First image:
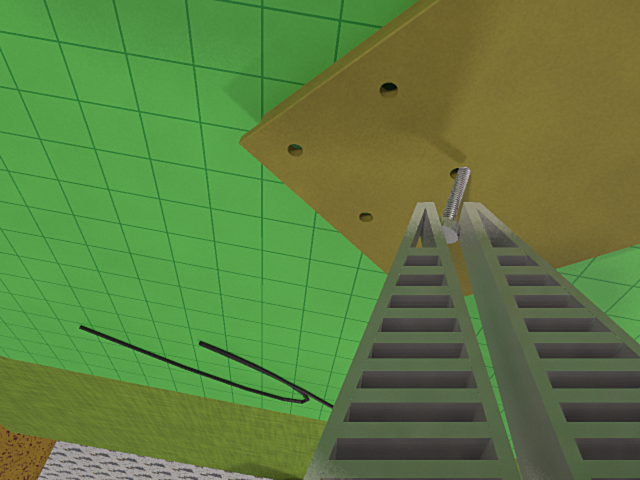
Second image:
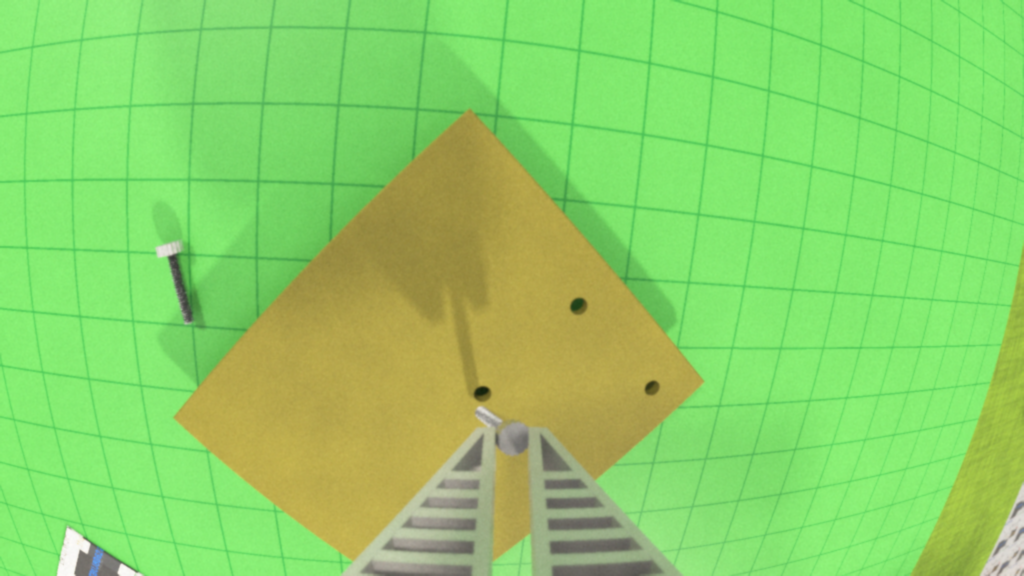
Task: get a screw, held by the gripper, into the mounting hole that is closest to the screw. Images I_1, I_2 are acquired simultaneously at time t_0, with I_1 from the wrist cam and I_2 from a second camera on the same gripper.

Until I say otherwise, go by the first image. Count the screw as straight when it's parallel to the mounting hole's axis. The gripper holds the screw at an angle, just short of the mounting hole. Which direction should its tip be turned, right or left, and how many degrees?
Left, 16 degrees

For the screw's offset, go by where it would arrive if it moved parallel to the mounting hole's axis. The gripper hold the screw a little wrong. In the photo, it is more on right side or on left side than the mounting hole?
Right side

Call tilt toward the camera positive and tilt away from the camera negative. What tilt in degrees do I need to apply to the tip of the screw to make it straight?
-6°

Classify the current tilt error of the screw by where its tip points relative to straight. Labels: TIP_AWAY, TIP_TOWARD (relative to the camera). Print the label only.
TIP_TOWARD

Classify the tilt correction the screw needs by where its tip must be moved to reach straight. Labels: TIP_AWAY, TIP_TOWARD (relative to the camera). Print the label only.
TIP_AWAY

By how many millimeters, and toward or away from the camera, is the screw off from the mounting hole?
3 mm toward the camera.

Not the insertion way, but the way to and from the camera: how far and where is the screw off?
3 mm too close to the camera
